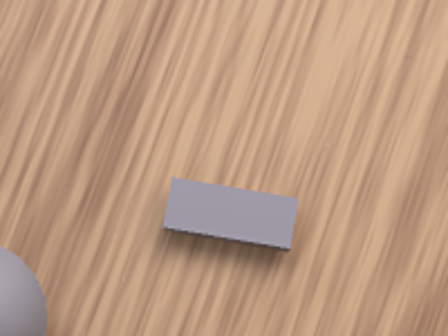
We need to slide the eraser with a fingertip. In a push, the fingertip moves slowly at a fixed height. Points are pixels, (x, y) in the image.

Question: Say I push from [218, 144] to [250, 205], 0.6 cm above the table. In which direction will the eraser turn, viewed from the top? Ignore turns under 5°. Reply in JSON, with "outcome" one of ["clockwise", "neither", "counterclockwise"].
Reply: {"outcome": "clockwise"}
